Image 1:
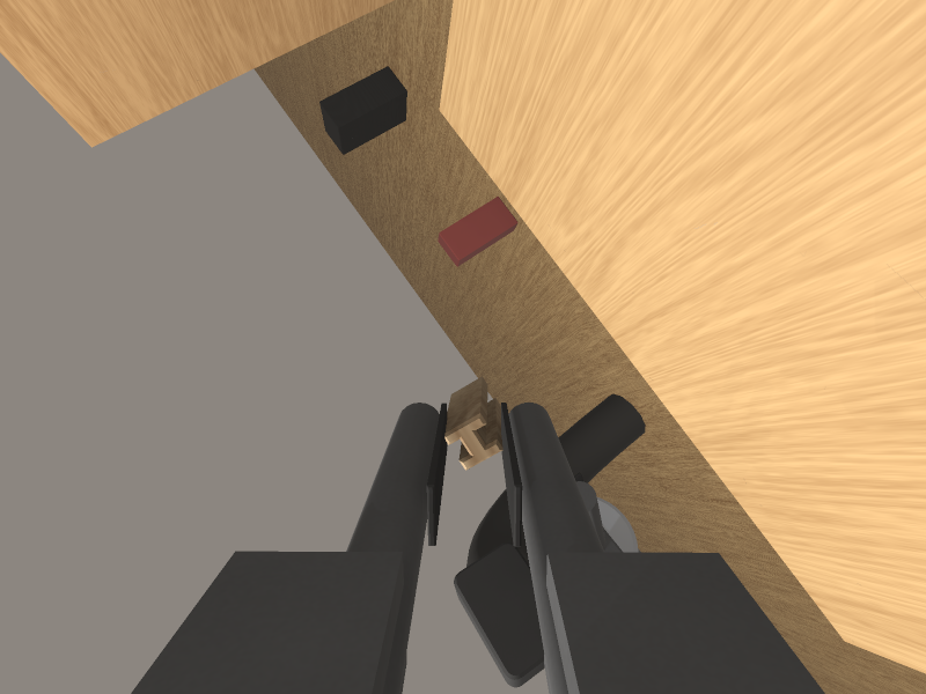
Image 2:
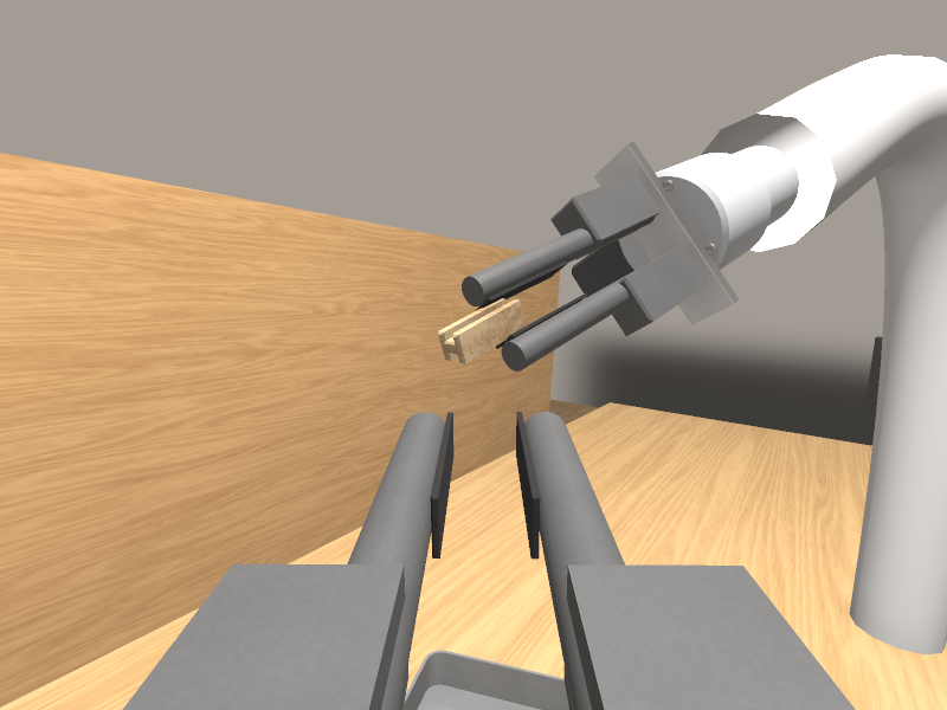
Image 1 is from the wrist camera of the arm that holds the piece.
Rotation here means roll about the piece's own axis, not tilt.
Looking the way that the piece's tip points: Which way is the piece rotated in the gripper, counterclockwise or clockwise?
counterclockwise
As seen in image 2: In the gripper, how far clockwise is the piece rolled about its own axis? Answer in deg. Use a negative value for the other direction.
31
